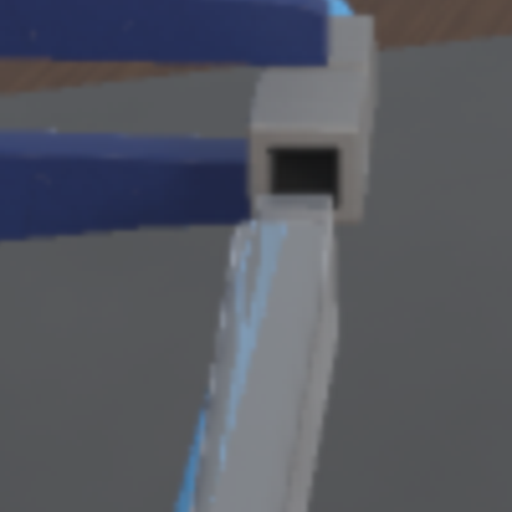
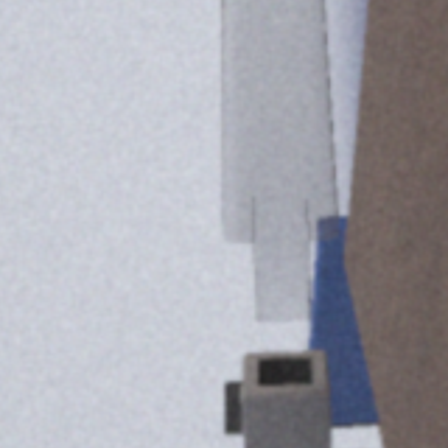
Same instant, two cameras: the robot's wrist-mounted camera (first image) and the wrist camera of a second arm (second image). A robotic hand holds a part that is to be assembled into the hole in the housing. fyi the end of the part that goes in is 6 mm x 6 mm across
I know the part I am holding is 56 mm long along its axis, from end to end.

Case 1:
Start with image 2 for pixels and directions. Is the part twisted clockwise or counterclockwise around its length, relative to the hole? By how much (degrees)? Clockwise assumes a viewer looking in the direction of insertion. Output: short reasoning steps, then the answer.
Across its tip, its midline runs from (256, 310) to (310, 308)
Matched to the hole, that would run from (256, 310) to (310, 308)
So it's rolled about 0°
Answer: 0°
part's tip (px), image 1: (296, 223)
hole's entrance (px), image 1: (304, 177)
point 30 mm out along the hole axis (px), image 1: (269, 382)
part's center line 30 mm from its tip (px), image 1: (259, 447)
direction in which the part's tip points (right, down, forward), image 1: [0.13, -0.38, 0.91]
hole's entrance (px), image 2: (285, 371)
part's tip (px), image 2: (283, 309)
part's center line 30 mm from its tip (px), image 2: (274, 48)
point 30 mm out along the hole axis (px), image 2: (276, 118)
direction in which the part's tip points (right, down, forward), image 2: [0.03, 0.96, 0.27]
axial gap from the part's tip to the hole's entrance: 7.7 mm
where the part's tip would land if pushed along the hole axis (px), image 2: (285, 370)
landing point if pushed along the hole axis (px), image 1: (304, 177)
